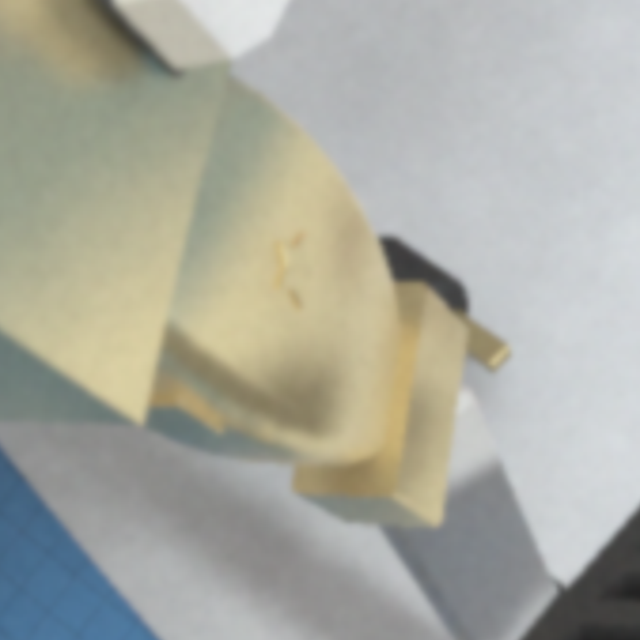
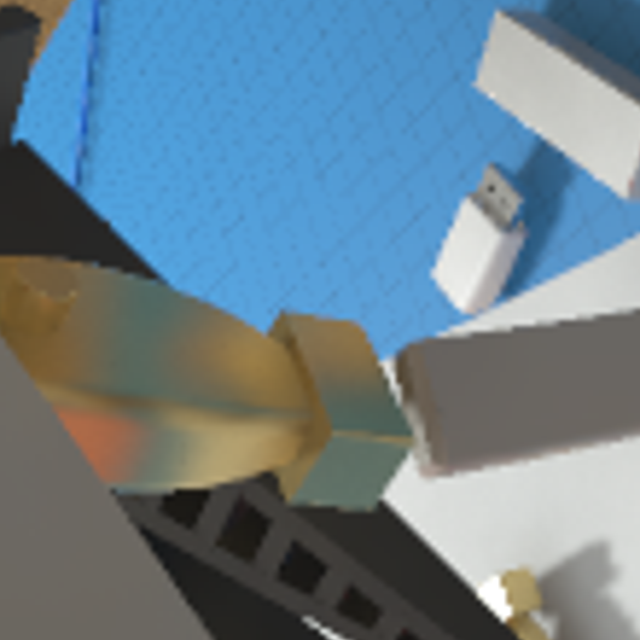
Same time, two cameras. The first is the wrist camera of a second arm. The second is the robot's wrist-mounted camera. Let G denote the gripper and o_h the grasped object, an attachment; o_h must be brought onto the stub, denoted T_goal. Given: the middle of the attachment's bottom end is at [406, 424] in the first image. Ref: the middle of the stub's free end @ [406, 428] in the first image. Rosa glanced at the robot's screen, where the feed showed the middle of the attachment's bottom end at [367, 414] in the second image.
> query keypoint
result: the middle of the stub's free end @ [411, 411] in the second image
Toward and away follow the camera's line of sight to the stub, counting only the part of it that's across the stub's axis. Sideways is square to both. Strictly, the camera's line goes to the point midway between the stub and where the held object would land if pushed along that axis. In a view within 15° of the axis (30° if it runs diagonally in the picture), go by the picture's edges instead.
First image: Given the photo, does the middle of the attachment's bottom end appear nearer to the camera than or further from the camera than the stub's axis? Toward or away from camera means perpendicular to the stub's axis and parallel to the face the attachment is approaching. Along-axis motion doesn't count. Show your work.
The first image: leading end at [406, 424], stub at [406, 428]
The second image: leading end at [367, 414], stub at [411, 411]
Let g be the gap along the axis, d the offset away from the first image's camera, and s the offset to the right in the first image
s ≈ 0.1 mm
In the first image it looks 0.3 mm out along the axis: 0.56 g + 0.83 d = 0.3
In the second image it looks 4.6 mm out along the axis: 0.79 g - 0.6 d + 0.11 s = 4.6
Solving: g = 4.0 mm, d = -2.4 mm
=> Nearer
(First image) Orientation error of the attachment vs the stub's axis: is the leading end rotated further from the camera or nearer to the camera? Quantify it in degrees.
Further, 5°
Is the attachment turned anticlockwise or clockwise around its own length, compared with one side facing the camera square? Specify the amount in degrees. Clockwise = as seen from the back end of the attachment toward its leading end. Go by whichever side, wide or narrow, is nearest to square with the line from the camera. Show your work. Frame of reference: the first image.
Across its leading end, its midline runs from [391, 526] to [421, 327]
Square to the camera, that would run from [341, 506] to [471, 343]
So it's rolled about 34° anticlockwise
=> Anticlockwise, 34°
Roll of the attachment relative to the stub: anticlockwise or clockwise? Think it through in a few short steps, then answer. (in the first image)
Across its leading end, its midline runs from [391, 526] to [421, 327]
Matched to the stub, that would run from [346, 510] to [466, 339]
So it's rolled about 30° anticlockwise
=> Anticlockwise
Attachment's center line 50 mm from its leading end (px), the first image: [83, 156]
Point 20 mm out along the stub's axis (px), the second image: [249, 432]
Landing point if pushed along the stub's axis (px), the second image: [397, 410]
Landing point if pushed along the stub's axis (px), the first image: [417, 445]
